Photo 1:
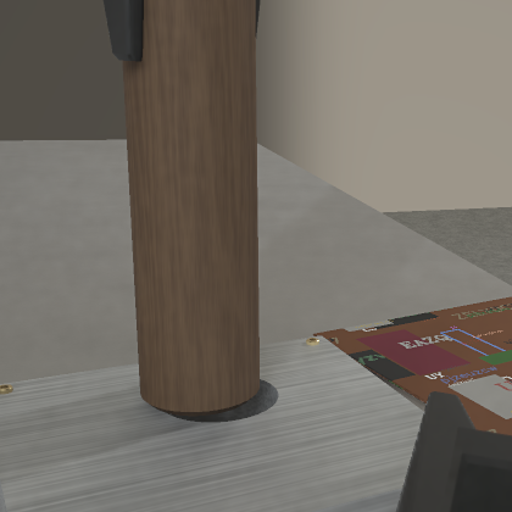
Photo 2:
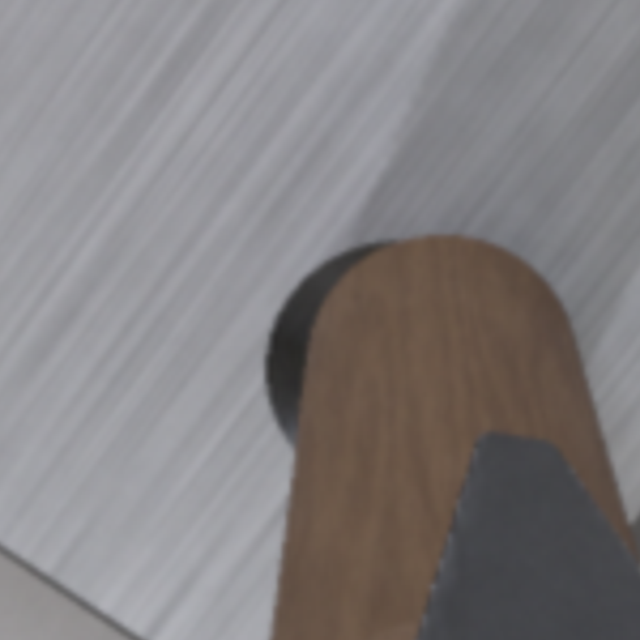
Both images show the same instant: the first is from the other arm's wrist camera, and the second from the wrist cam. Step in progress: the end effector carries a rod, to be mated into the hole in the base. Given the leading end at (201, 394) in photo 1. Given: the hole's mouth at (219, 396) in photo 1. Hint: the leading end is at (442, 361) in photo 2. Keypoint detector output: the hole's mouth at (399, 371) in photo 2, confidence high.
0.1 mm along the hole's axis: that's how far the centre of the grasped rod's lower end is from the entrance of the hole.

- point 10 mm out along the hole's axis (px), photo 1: (218, 361)
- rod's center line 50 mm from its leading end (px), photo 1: (195, 210)
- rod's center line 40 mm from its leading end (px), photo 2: (450, 473)
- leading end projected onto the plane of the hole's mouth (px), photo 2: (442, 360)
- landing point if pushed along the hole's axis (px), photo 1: (201, 394)

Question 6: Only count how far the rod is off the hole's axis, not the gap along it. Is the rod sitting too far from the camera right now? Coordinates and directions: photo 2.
No

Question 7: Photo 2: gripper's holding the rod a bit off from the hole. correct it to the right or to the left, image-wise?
to the left

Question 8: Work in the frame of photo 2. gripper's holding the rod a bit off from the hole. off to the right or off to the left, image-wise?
to the right

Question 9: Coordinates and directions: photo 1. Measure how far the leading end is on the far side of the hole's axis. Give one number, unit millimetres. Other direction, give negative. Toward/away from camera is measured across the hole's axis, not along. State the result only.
+2.0
